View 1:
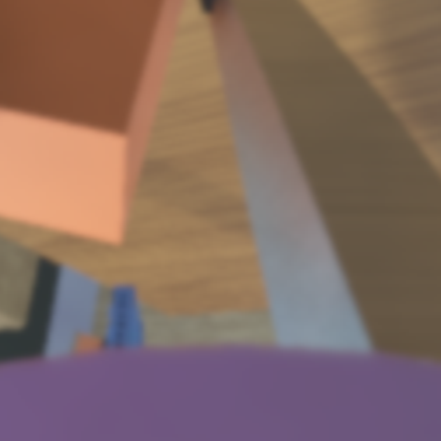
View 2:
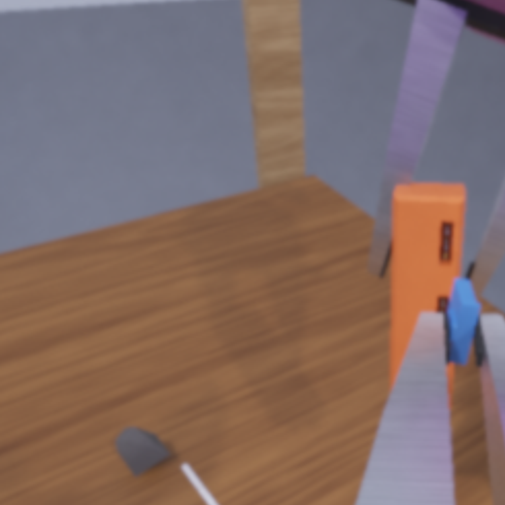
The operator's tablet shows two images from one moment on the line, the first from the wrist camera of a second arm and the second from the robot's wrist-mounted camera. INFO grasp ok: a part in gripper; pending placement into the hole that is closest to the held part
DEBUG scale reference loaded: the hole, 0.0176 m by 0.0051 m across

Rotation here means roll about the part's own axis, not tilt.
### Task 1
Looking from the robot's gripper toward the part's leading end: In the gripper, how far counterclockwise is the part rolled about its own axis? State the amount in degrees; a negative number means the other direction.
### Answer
-8.2
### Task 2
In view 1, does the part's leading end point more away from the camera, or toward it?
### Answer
Toward
